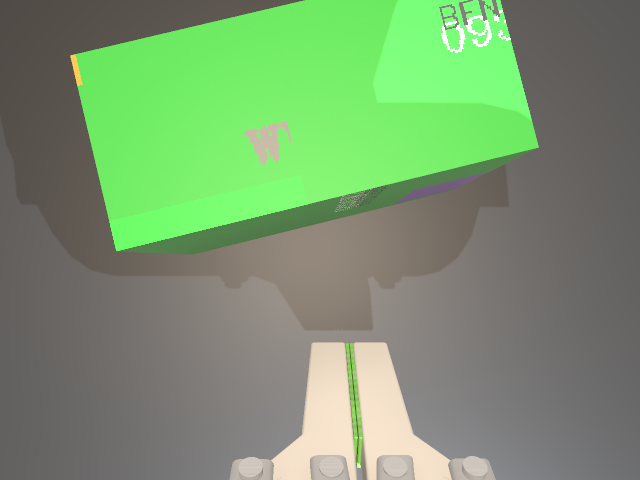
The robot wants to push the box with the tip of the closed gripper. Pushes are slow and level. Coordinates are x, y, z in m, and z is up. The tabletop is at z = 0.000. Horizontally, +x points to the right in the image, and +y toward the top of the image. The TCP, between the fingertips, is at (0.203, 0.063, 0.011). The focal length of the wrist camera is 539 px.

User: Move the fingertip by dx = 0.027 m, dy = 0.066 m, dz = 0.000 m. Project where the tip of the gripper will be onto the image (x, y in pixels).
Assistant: (449, 105)

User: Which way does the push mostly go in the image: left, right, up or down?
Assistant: up

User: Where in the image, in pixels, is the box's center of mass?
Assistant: (306, 139)

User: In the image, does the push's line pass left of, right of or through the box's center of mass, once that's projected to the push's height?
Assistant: Right of it

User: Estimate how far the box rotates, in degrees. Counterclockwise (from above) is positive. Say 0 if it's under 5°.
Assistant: 31

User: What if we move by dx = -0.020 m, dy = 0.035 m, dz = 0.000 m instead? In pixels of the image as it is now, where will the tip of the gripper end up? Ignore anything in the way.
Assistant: (271, 221)

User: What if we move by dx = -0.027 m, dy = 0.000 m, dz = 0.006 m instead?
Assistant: (239, 361)
